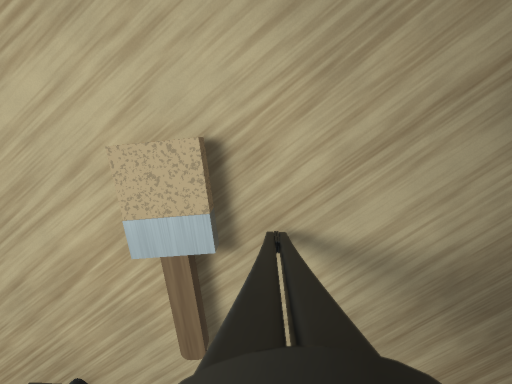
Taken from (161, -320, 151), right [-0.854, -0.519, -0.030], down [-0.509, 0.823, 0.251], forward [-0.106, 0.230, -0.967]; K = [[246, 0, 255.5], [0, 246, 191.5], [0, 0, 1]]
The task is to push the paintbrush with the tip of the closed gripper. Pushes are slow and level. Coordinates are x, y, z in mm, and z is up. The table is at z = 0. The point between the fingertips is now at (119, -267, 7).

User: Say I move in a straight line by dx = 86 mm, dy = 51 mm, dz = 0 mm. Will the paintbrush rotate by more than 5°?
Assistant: Yes.
